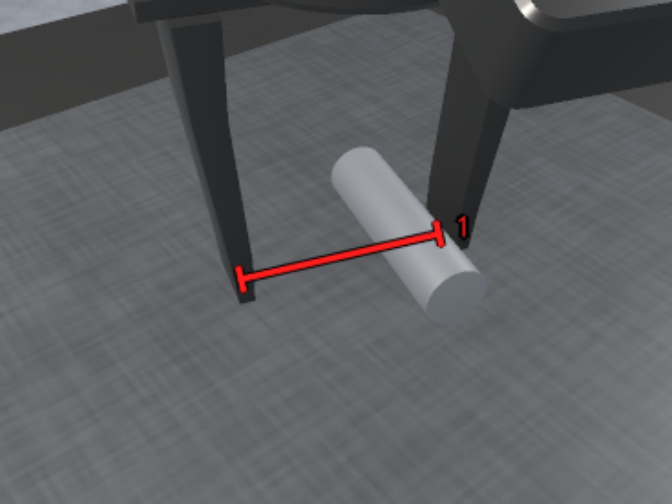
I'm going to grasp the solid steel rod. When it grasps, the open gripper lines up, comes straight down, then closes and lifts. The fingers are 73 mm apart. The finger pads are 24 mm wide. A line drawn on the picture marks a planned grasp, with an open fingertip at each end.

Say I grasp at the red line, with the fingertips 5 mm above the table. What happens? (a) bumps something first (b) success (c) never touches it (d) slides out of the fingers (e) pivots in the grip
b
